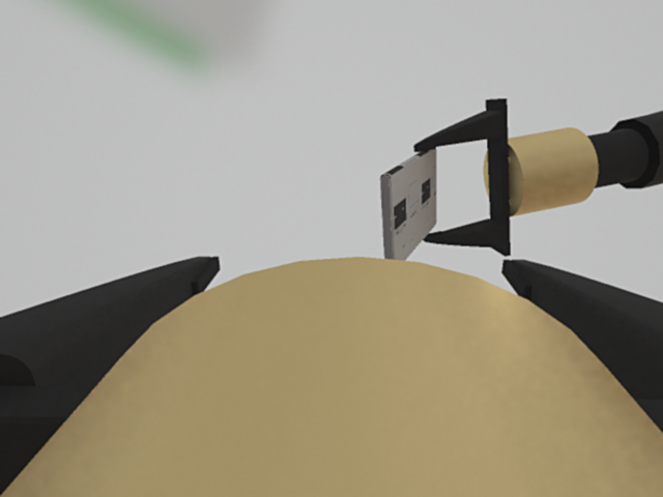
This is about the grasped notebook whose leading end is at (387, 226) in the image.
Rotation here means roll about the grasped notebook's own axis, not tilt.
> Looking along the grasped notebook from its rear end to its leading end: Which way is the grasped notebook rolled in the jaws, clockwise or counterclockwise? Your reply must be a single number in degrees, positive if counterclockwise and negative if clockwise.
4

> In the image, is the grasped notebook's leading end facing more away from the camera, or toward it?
Toward
